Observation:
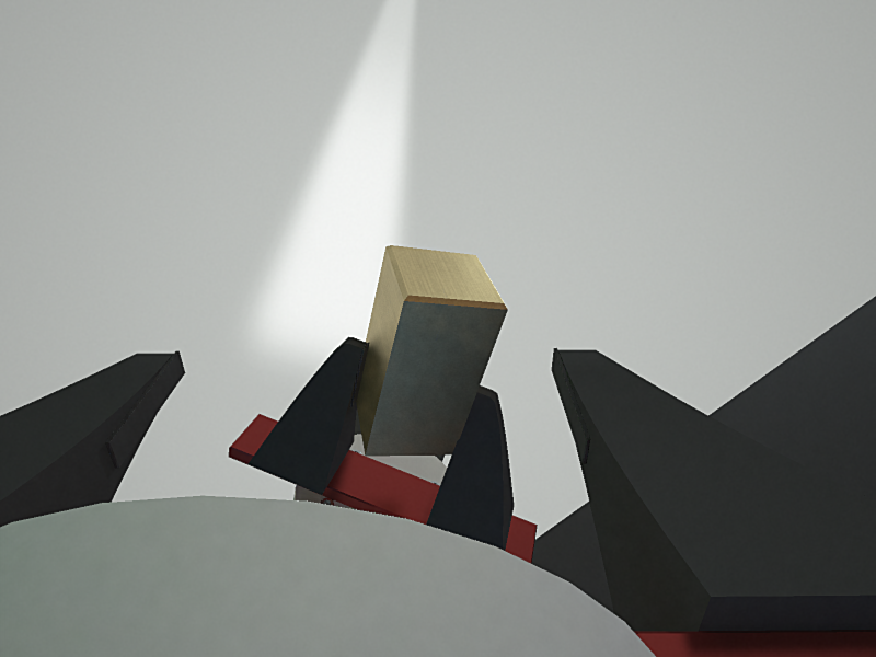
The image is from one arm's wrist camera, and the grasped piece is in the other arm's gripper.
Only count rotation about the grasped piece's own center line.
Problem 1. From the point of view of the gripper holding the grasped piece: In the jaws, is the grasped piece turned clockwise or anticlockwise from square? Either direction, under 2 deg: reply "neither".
Clockwise

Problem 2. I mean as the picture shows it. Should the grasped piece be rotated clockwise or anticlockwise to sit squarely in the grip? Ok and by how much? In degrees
30 deg clockwise

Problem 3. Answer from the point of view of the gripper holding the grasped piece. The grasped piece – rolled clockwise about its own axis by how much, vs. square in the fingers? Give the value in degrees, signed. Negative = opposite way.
30
